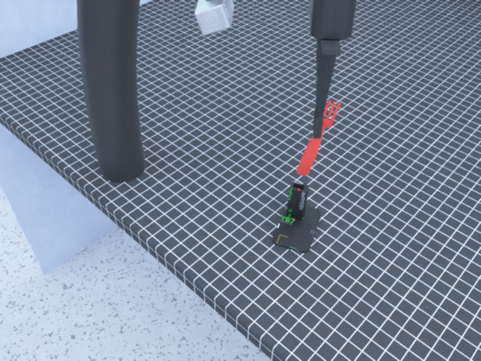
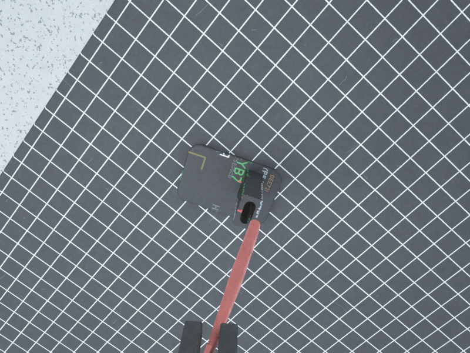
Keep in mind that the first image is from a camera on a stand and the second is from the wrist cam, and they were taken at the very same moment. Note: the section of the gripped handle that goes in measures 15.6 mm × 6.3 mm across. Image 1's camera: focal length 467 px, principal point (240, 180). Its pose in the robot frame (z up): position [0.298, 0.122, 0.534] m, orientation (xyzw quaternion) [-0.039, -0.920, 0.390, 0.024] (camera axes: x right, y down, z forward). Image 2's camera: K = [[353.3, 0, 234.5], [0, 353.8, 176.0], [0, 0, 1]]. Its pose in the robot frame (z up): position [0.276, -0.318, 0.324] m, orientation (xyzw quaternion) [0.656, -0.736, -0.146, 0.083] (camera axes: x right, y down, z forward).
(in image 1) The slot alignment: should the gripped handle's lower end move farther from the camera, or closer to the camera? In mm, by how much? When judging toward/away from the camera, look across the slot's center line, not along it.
5.4 mm closer

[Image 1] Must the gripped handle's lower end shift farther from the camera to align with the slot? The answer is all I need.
no

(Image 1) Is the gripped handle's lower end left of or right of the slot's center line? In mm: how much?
0.5 mm right

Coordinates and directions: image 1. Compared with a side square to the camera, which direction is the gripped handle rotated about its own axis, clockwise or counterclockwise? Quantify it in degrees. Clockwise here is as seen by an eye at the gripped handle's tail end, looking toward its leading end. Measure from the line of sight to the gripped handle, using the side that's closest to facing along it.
Can't tell exactly from this view: somewhere between 9.0 degrees clockwise and 19.0 degrees counterclockwise. I'd look again from closer, or from another side.

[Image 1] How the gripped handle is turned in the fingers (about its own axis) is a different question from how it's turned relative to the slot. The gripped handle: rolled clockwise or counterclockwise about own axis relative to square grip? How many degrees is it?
5.6 degrees clockwise

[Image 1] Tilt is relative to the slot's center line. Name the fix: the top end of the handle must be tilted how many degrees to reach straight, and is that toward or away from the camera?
9.5 degrees away from the camera

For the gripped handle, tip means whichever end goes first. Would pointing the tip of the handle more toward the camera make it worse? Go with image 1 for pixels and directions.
No

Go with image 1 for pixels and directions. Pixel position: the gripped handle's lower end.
(301, 174)

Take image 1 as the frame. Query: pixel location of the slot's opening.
(299, 186)

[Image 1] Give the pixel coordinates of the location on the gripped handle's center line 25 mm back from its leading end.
(306, 162)

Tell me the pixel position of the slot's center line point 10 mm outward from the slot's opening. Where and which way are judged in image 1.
(300, 181)

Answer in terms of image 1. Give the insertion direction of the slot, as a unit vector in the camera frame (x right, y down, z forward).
[-0.01, 0.72, 0.69]

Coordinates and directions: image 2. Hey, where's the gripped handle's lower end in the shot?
(255, 226)

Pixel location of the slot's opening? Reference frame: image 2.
(247, 212)

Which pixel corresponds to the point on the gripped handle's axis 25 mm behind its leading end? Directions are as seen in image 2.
(246, 251)

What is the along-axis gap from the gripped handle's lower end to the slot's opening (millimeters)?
17.1

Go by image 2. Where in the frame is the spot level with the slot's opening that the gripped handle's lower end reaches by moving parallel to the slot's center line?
(255, 214)

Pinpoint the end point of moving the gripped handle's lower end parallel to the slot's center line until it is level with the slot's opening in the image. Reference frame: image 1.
(300, 183)

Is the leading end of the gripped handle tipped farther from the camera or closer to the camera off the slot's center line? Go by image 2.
closer
